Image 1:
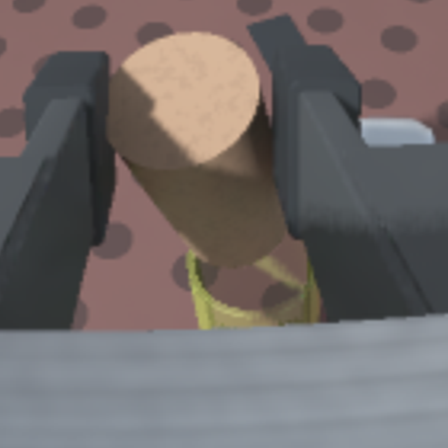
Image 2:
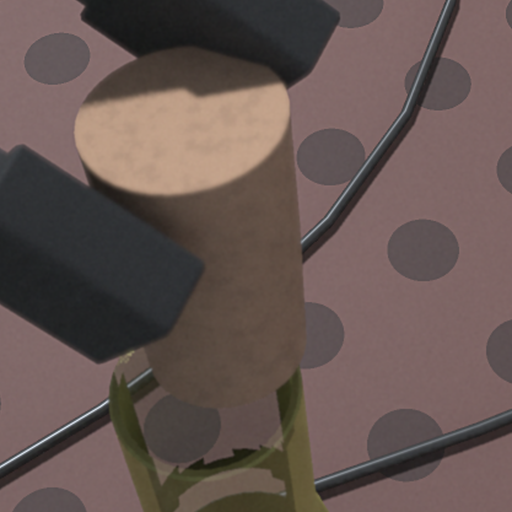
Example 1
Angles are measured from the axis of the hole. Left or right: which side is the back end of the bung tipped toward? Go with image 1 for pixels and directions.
Left

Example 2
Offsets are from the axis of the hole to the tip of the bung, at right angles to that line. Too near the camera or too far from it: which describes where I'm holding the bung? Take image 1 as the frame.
Too far from it.

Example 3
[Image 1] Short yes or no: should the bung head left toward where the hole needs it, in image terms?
No

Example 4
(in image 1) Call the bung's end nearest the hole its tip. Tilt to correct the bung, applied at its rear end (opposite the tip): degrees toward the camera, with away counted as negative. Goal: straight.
-7°
